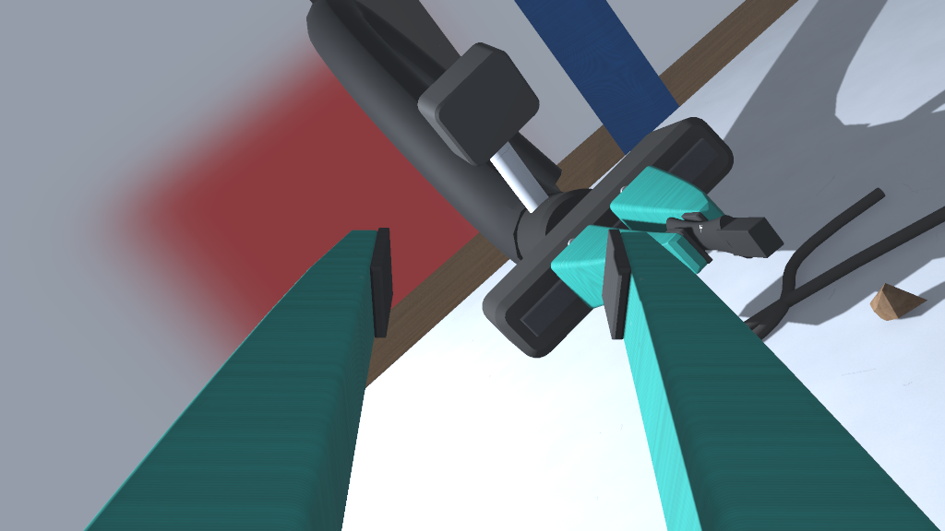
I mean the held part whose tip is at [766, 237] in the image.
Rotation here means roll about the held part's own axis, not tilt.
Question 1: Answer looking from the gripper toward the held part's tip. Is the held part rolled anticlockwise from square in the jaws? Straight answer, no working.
yes
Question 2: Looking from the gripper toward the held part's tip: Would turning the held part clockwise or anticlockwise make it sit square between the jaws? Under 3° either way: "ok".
clockwise
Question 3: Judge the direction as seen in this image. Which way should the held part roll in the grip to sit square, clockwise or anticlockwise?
anticlockwise
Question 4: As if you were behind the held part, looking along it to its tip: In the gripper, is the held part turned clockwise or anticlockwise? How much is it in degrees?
6° anticlockwise
